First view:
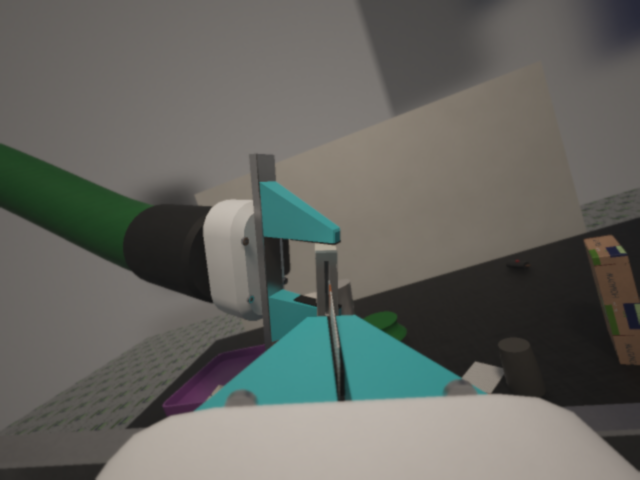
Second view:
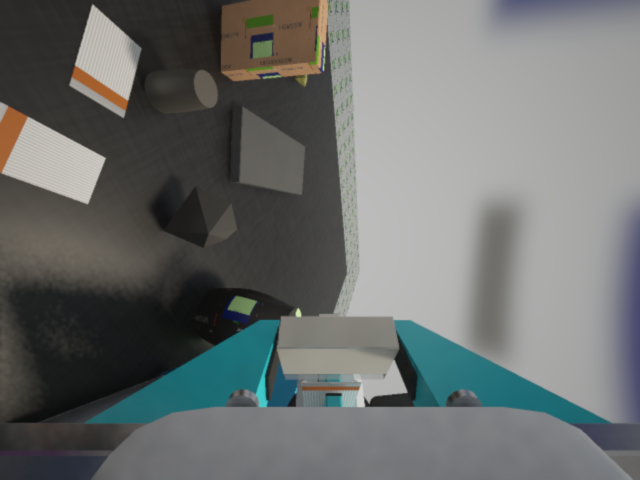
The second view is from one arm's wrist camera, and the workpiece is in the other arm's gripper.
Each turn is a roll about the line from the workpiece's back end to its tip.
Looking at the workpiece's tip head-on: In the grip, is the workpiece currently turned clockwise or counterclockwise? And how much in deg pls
0.0°
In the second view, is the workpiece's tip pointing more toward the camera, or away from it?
toward
